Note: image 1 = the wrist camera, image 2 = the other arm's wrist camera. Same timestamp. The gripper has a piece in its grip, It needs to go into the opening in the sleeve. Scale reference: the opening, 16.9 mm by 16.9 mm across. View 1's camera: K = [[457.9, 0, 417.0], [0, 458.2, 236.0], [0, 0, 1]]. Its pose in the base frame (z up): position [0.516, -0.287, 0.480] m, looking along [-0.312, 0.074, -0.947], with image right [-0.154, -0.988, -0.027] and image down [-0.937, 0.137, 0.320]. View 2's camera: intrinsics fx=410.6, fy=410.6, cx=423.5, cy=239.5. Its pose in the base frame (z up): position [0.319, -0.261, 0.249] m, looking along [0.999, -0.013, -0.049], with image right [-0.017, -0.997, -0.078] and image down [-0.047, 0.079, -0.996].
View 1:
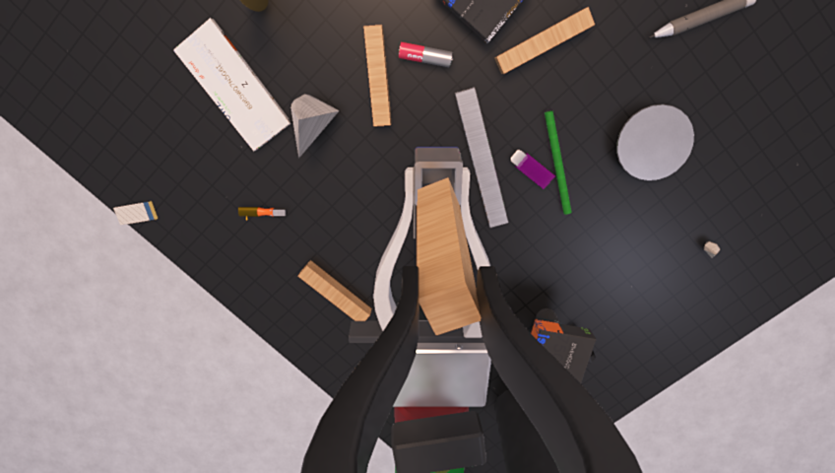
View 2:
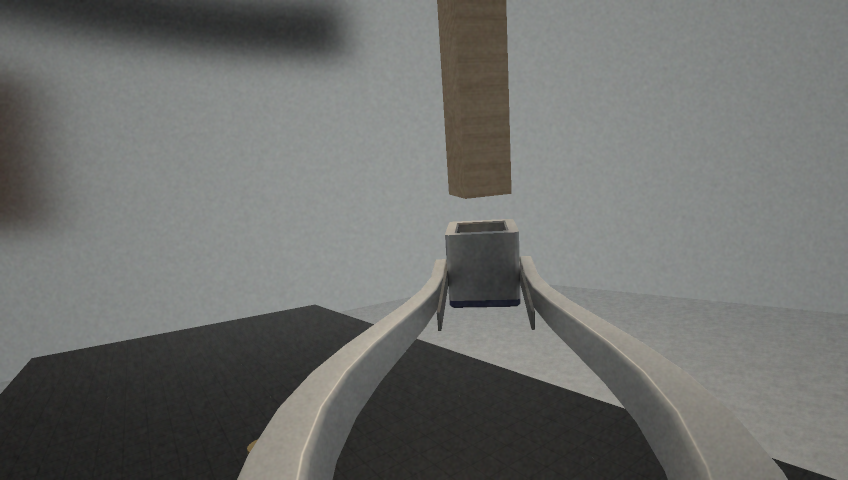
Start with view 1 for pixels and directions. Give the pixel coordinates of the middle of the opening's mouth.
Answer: (438, 184)
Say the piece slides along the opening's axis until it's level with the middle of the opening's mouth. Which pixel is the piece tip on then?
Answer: (437, 188)
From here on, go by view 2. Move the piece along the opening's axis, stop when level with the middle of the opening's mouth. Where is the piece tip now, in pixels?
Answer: (480, 227)
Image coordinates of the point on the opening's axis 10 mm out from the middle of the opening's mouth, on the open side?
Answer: (479, 198)
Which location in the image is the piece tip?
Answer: (479, 194)
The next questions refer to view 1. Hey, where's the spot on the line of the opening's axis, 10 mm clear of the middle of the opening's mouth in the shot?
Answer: (439, 191)
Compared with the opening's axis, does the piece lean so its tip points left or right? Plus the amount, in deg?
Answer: 0 deg
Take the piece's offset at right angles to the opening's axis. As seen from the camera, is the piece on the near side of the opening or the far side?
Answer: far
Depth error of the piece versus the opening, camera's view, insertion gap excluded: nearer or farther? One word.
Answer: farther
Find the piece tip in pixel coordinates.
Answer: (438, 197)
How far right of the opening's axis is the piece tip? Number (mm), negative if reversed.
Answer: -1
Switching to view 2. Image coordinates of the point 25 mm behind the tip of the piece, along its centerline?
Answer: (475, 119)
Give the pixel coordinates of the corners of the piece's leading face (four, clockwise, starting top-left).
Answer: (448, 194), (490, 189), (511, 193), (465, 198)
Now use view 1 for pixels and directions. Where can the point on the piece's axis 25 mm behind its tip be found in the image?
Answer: (441, 220)
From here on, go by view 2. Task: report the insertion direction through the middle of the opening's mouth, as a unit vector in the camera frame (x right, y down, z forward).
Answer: [0.07, 0.97, 0.22]
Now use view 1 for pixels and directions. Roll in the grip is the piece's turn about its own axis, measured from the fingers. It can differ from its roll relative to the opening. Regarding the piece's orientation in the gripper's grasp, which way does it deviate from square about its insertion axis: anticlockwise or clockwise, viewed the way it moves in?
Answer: Anticlockwise
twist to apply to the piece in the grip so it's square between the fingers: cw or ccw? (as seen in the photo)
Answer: cw
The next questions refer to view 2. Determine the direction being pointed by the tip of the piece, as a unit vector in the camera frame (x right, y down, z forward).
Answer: [0.07, 0.97, 0.22]
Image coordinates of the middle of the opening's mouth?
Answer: (481, 226)
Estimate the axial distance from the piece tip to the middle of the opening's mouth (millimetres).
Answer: 12
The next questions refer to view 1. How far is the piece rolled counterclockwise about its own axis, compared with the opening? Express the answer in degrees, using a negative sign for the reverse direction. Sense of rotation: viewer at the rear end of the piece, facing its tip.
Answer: 23
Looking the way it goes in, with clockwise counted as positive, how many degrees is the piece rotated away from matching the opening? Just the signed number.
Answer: -23
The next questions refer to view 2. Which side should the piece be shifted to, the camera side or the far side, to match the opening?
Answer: The far side, 2 mm.
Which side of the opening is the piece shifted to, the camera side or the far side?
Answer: The camera side, 2 mm.
